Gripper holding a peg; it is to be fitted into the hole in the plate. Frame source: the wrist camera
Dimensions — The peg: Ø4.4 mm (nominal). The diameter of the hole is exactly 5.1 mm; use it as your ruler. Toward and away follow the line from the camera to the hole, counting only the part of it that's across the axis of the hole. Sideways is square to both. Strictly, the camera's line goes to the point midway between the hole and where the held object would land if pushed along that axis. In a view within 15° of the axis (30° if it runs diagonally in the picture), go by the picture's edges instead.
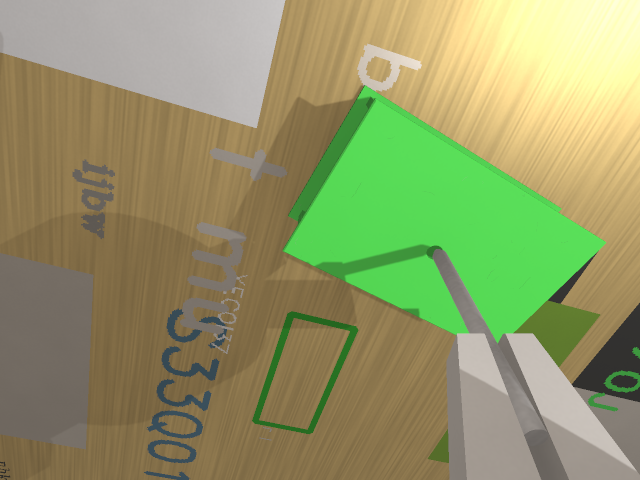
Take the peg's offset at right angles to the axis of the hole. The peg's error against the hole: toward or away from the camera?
Toward
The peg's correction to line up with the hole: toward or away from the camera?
Away
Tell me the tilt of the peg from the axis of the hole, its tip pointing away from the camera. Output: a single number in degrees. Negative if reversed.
0
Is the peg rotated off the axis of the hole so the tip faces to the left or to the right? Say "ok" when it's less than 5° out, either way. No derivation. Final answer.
ok
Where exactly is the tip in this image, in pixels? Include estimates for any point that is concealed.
[437, 251]
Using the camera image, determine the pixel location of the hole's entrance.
[434, 252]
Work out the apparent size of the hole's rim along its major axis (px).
16 px
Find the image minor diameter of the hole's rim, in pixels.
13 px
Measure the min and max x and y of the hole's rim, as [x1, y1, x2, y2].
[426, 245, 442, 259]
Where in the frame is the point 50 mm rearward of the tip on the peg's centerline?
[501, 373]
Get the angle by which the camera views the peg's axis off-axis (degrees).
34°
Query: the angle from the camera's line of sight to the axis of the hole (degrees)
34°
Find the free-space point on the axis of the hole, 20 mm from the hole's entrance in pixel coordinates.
[452, 288]
